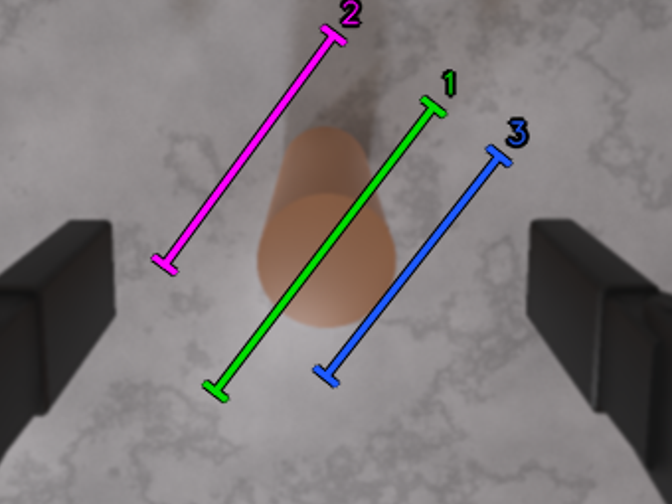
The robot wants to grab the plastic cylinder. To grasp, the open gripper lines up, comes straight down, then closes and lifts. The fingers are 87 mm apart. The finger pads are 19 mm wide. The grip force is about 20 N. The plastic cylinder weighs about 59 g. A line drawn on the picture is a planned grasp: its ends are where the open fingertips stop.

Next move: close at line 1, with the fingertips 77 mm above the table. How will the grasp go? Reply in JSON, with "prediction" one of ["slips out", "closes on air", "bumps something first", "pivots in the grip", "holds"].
{"prediction": "holds"}
